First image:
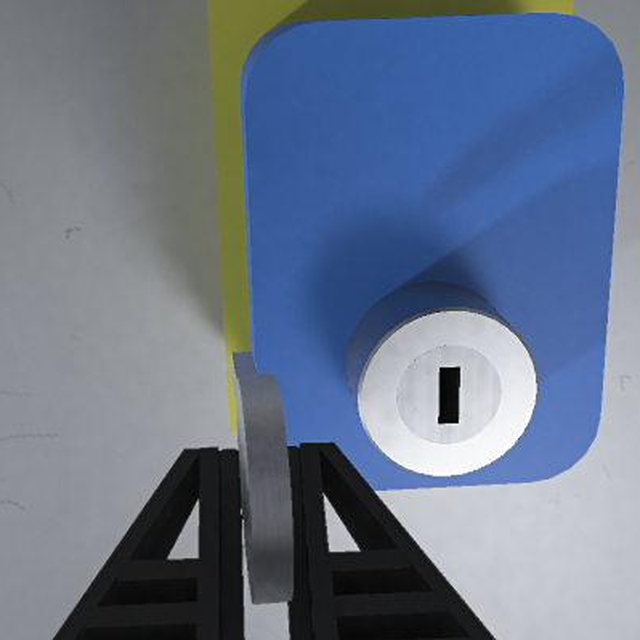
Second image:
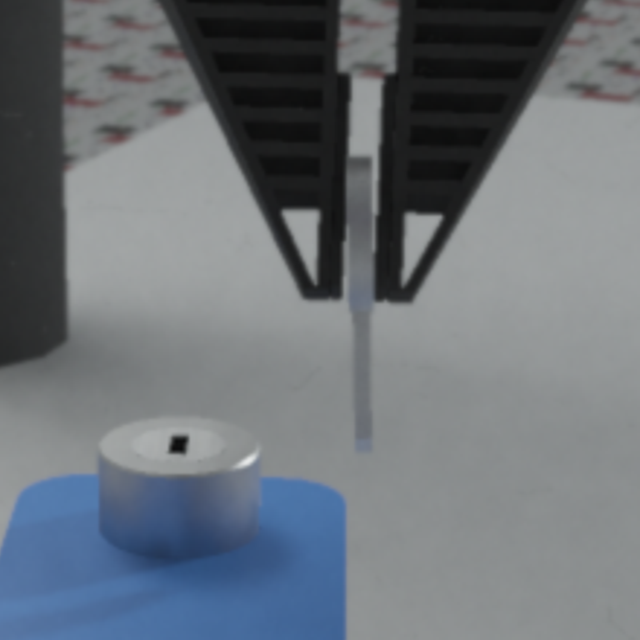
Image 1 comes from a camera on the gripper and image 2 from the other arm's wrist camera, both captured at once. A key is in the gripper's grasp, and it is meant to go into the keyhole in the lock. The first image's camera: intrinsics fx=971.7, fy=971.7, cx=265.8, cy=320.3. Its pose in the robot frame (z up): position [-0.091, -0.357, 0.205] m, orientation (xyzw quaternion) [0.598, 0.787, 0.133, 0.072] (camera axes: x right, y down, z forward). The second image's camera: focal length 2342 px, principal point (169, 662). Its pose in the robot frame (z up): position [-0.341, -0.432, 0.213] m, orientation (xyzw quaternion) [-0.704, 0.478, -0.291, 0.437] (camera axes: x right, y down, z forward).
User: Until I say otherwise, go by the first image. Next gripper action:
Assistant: Swing the key's rear end 2° left, pivoting on its tip. Shift the key 0.023 m right and 0.013 m farther from the camera. Then slide it straight in.
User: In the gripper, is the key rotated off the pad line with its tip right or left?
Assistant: Left
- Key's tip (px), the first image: (241, 372)
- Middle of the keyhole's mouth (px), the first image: (449, 395)
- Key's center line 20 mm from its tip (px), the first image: (254, 439)
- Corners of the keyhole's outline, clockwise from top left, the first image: (439, 367), (460, 366), (458, 422), (438, 424)
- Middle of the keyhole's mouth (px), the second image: (178, 444)
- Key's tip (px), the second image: (363, 449)
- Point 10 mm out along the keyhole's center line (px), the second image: (178, 377)
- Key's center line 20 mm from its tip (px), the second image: (361, 309)
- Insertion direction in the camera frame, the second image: [0.01, 0.89, 0.45]
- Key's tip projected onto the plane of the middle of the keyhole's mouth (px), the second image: (363, 461)
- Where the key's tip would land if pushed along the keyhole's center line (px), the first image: (241, 366)
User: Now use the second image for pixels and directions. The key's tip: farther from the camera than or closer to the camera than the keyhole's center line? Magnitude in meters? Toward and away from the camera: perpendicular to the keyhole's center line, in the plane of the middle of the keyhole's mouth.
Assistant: 0.006 m closer
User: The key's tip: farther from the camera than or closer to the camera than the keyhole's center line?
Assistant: Closer
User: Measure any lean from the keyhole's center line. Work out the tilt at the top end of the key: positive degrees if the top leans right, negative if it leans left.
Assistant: -2°
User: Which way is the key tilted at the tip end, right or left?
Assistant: Right
